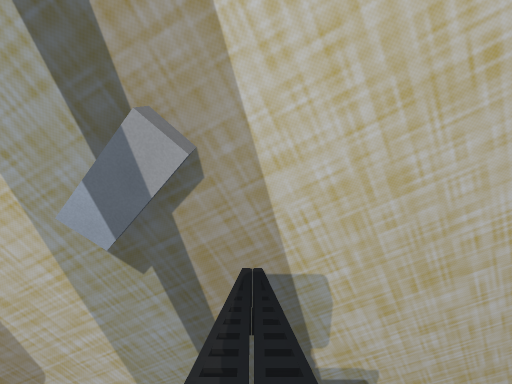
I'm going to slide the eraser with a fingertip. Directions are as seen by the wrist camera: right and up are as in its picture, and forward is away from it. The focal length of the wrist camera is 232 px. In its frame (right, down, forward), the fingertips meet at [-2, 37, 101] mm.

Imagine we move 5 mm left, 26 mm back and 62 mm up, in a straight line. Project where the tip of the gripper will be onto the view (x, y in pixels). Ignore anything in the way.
[235, 114]

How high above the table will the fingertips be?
6 mm

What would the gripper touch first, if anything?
Nothing

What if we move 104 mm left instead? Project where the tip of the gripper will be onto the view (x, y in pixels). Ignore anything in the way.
[13, 277]

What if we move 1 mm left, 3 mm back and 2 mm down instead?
[250, 283]

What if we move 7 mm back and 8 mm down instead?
[251, 303]
